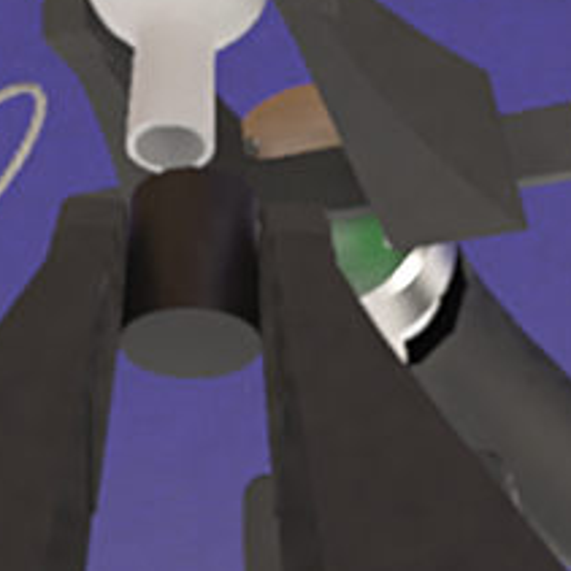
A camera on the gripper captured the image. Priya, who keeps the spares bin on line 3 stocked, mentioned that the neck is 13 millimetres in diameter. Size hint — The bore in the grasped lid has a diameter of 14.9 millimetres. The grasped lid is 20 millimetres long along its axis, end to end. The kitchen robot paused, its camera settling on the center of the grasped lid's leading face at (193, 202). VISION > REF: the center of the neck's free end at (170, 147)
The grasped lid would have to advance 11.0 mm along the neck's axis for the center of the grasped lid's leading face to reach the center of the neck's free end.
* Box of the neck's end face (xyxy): [126, 120, 213, 173]
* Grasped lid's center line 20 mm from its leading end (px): (190, 343)
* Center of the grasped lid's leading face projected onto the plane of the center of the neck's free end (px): (195, 137)
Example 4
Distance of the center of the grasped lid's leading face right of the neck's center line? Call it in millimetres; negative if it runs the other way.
3.7
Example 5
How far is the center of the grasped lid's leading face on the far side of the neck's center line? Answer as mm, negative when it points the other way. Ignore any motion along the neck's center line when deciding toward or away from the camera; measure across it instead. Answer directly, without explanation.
-2.6
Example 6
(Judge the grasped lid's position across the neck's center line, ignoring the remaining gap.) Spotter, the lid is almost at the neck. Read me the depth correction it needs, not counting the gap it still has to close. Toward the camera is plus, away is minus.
-2.6 mm
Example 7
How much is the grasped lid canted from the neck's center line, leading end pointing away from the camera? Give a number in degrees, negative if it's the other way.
0
